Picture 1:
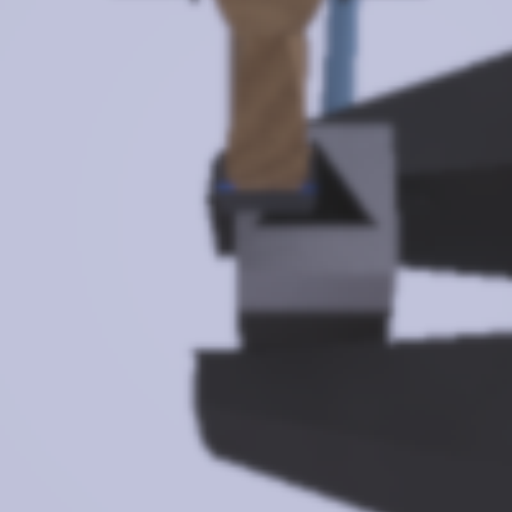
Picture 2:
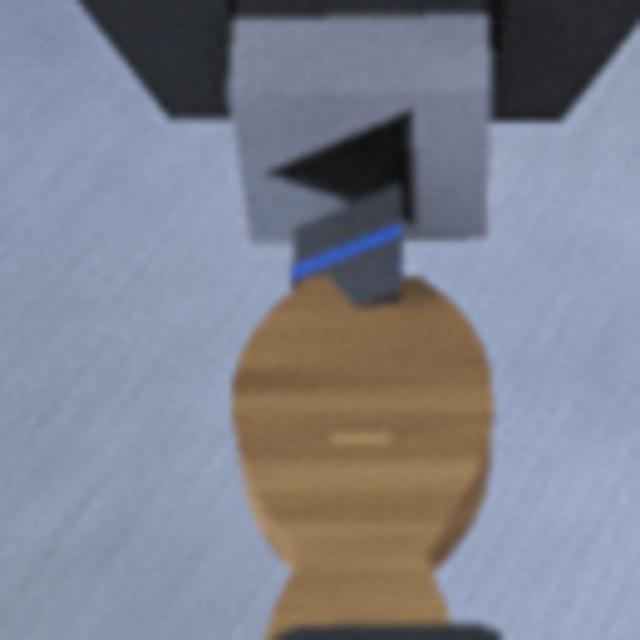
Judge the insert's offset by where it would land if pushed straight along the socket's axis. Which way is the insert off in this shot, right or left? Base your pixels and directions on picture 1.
It's off to the left.

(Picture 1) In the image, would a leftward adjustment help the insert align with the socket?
No
